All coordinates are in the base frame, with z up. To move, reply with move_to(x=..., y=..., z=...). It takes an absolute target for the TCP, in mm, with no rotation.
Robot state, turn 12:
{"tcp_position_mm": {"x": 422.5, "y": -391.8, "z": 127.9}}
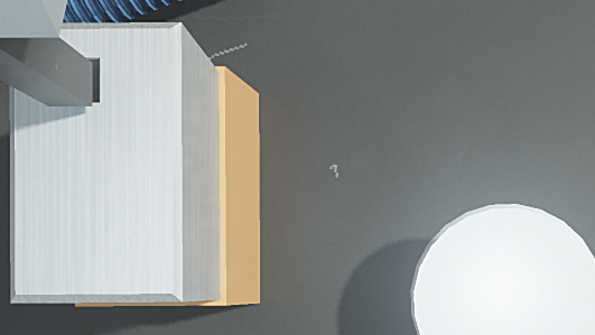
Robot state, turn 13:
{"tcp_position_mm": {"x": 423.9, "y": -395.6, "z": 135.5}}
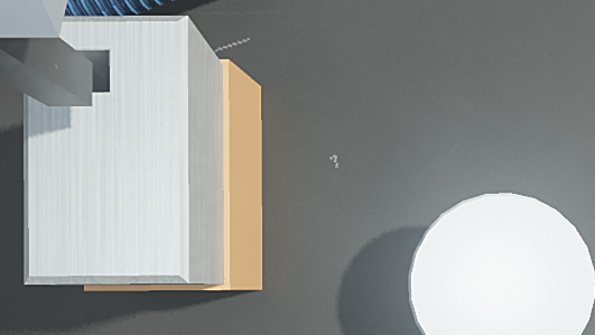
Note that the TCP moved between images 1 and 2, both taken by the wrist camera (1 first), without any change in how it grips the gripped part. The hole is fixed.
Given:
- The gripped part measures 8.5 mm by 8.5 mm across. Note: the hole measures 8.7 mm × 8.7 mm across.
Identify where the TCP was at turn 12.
{"x": 422.5, "y": -391.8, "z": 127.9}
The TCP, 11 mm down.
move_to(x=423.9, y=-395.6, z=124.5)
